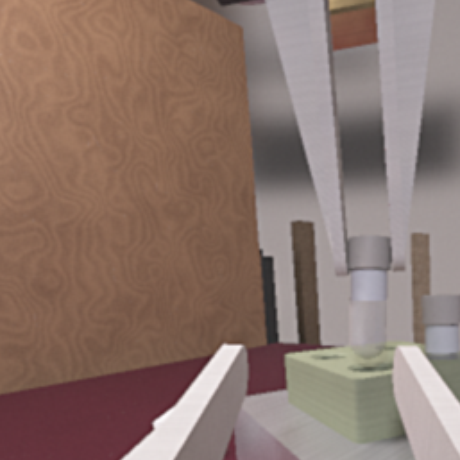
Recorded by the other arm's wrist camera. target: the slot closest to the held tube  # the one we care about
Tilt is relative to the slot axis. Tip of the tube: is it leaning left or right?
Left.
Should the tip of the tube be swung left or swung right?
It should be swung right.
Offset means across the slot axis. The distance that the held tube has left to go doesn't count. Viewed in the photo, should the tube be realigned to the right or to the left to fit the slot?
Right
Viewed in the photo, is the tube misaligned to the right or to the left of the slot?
Left
